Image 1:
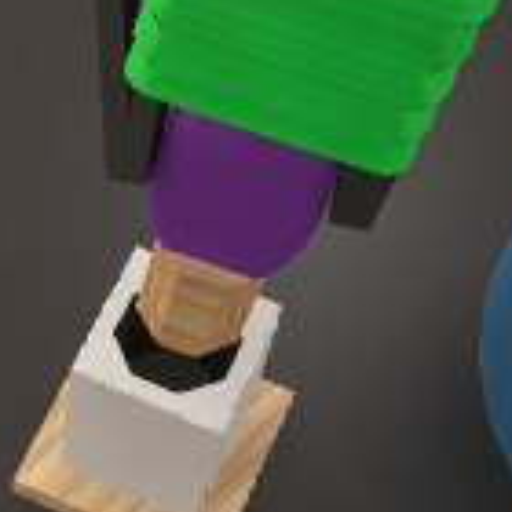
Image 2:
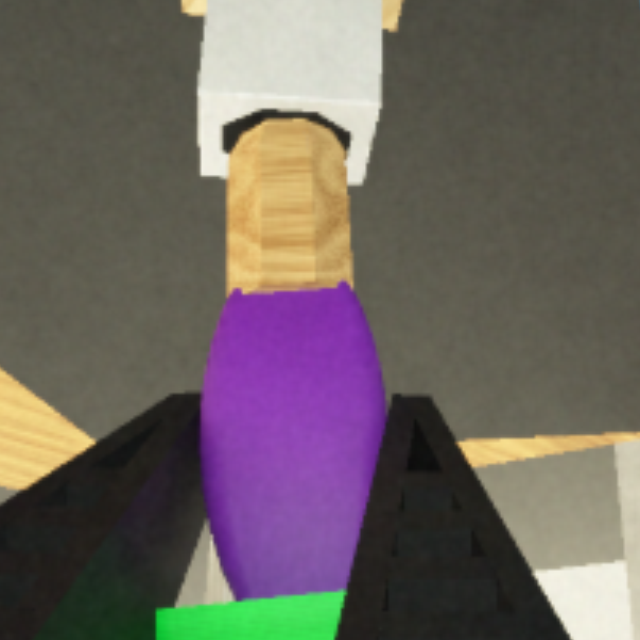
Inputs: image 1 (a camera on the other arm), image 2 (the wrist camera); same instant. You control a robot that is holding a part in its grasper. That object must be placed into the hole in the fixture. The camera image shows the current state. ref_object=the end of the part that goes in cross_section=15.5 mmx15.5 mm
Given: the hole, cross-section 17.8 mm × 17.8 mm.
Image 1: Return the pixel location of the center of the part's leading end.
(187, 317)
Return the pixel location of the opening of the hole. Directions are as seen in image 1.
(178, 336)
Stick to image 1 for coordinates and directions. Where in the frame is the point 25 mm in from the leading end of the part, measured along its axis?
(222, 228)
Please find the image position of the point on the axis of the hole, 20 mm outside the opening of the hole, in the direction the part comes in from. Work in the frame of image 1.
(194, 263)
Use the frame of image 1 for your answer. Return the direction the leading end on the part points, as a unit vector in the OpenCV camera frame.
[-0.09, 0.45, 0.89]
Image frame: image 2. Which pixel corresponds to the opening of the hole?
(286, 142)
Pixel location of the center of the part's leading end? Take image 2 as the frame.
(287, 141)
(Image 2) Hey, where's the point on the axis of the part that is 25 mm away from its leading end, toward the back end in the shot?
(292, 314)
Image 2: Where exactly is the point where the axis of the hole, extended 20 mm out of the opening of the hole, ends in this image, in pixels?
(278, 276)
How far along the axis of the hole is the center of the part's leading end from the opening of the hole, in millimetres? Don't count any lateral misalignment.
1 mm
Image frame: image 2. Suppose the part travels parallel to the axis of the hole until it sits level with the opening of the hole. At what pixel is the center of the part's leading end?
(288, 133)
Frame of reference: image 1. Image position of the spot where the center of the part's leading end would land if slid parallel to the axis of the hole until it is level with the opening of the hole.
(186, 322)
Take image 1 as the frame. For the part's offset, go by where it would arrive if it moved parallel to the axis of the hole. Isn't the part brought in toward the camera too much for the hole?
No
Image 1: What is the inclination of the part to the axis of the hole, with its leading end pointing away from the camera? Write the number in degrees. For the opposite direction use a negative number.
+0.8
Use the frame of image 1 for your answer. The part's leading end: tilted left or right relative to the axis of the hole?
left
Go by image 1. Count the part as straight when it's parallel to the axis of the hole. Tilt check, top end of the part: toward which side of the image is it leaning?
Right
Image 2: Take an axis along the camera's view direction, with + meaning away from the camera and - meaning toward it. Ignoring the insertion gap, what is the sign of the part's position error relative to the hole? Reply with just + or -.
-
